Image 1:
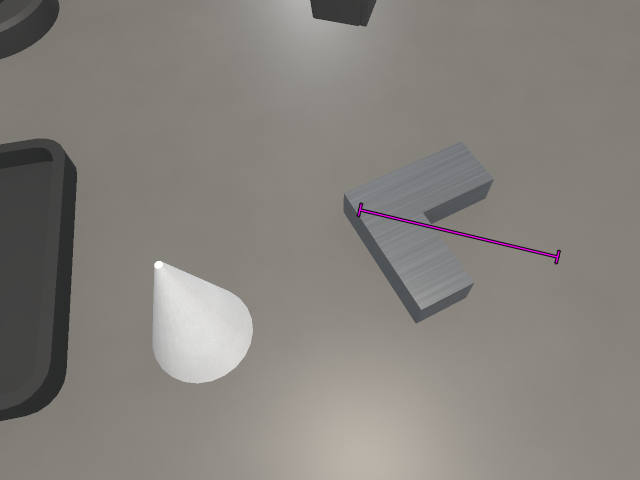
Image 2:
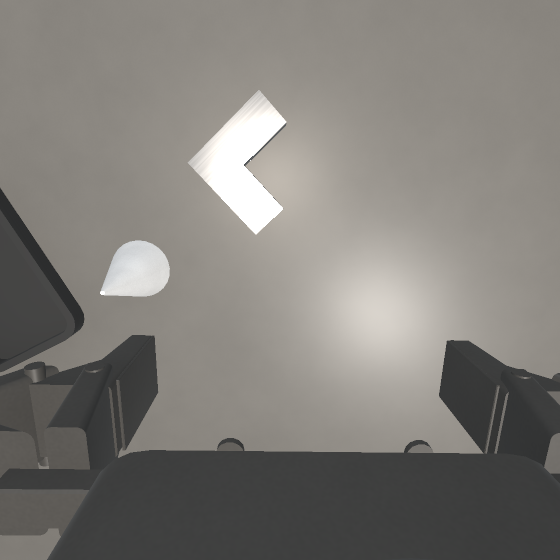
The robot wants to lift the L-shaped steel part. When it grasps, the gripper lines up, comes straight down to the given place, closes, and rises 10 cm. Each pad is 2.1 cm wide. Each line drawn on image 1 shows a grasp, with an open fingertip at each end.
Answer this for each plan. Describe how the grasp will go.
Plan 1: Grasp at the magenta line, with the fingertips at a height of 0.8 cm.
A finger hits the L-shaped steel part on the way in.
